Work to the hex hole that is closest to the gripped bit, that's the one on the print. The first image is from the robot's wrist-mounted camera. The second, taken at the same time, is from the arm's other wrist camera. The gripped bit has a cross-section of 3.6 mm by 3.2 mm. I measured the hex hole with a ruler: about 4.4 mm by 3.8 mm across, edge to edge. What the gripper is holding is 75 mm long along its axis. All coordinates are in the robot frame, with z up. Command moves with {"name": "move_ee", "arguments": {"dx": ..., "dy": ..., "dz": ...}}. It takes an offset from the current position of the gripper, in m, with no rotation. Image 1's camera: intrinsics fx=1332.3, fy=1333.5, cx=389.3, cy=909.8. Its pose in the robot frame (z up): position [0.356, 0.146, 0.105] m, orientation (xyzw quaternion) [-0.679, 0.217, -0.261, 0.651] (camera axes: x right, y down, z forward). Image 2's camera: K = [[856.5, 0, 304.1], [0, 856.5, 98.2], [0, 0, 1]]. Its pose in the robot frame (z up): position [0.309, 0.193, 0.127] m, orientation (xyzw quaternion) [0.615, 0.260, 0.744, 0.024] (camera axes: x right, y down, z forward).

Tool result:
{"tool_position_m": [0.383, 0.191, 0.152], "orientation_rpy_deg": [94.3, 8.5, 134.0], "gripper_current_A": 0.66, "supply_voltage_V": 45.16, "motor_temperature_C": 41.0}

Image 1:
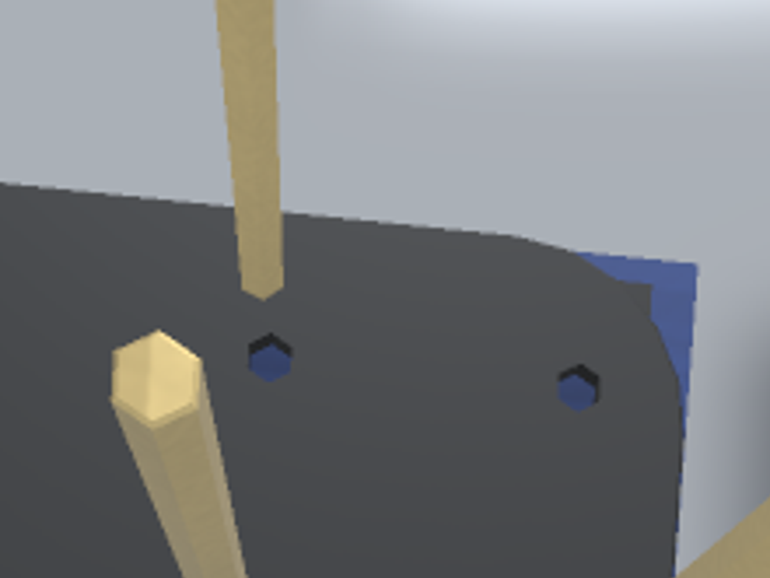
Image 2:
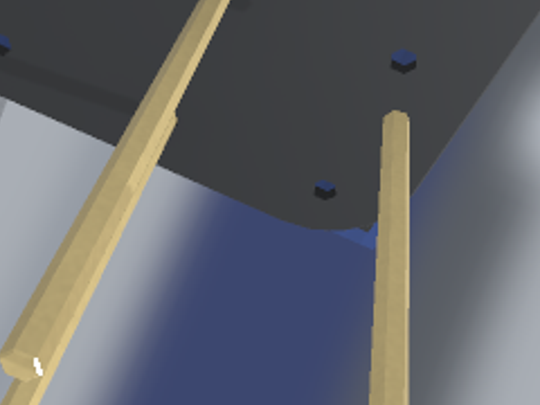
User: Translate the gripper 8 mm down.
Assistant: {"name": "move_ee", "arguments": {"dx": 0.000, "dy": 0.000, "dz": -0.008}}
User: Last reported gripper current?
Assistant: 0.66 A
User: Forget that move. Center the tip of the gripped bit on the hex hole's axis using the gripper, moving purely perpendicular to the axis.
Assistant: {"name": "move_ee", "arguments": {"dx": 0.000, "dy": 0.000, "dz": 0.000}}
